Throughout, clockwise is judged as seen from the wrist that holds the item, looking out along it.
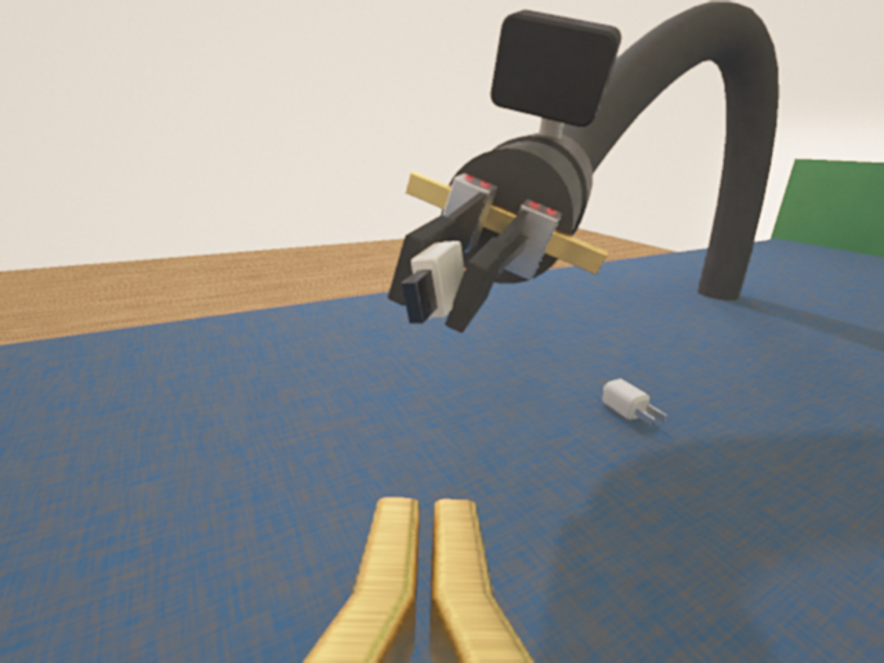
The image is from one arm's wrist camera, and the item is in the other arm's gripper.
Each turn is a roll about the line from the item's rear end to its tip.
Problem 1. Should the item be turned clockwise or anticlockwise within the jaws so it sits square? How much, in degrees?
28 degrees anticlockwise
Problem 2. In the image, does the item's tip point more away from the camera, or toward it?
toward
